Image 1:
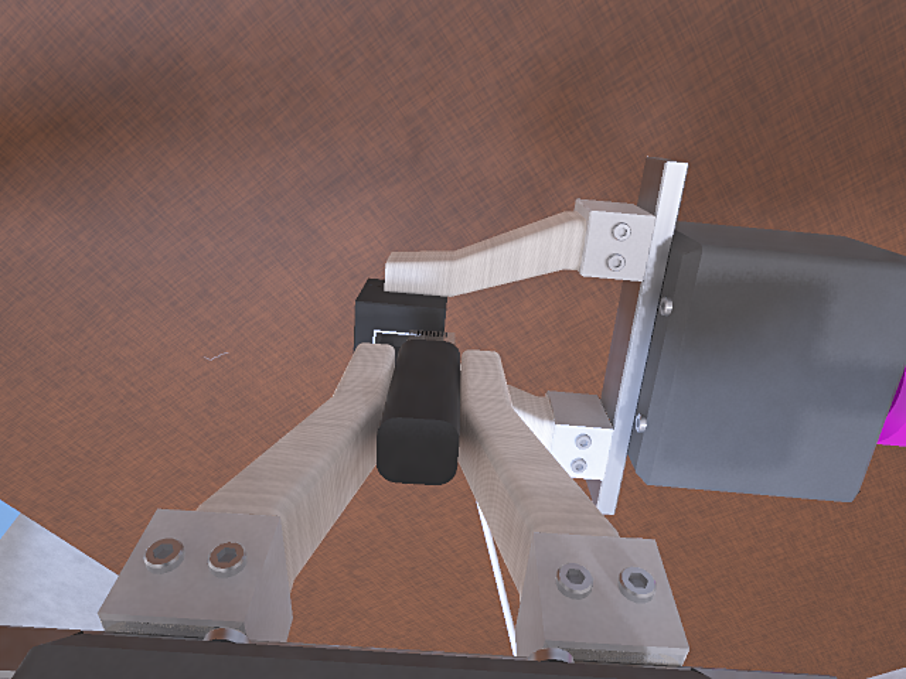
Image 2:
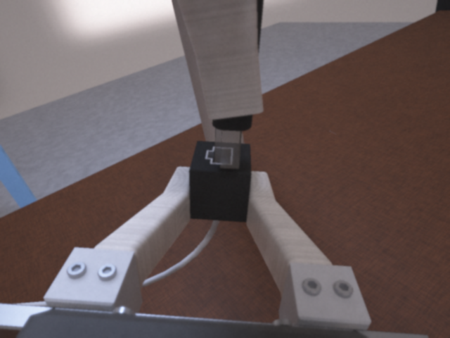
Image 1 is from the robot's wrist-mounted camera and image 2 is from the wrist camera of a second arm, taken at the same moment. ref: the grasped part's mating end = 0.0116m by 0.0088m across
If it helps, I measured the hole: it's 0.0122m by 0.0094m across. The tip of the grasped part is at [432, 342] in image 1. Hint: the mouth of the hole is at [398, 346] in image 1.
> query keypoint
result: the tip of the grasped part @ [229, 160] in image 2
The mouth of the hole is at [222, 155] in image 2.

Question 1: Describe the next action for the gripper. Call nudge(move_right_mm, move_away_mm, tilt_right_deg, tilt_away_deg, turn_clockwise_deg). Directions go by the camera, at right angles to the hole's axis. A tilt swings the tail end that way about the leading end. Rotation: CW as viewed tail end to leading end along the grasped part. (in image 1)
nudge(-8.4, 4.3, 0, 0, 1)
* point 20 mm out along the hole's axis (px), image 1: [389, 377]
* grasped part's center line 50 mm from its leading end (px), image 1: [419, 440]
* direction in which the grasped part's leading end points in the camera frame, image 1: [0.02, -0.35, 0.94]
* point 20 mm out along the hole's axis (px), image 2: [224, 107]
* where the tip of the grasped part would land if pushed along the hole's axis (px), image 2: [229, 168]
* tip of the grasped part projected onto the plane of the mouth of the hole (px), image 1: [432, 338]

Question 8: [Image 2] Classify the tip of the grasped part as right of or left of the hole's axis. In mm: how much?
right, 3.0 mm

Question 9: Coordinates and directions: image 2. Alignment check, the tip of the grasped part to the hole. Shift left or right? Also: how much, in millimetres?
left, 3.0 mm

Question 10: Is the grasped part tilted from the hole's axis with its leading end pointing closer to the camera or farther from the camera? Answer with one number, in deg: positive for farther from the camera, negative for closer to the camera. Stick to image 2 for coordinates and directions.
0

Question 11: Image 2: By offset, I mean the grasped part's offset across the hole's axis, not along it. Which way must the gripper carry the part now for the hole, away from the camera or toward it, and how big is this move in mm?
Away from the camera, 8.9 mm.

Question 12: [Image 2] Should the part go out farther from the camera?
Yes
